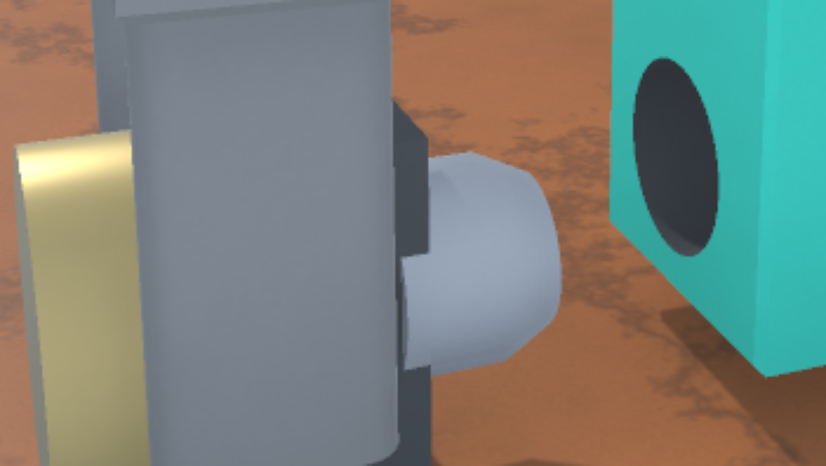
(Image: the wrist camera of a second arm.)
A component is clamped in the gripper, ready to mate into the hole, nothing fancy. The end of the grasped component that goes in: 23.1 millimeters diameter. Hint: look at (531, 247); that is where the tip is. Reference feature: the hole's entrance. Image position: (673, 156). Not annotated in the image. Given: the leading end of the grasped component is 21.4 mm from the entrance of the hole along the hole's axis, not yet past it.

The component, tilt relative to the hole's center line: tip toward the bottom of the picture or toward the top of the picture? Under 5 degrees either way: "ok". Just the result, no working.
ok
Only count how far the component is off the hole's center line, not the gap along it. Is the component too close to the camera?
Yes.
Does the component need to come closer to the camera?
No.
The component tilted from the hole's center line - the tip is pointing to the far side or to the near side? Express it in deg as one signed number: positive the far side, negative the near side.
2
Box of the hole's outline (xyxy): [633, 58, 718, 256]
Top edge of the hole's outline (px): (657, 58)
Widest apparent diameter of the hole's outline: 201 px
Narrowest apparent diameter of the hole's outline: 81 px
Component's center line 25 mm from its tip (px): (312, 286)
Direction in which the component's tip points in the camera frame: [0.92, -0.08, 0.38]
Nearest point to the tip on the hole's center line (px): (507, 180)
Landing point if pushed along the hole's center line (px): (701, 219)
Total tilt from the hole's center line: 2 degrees
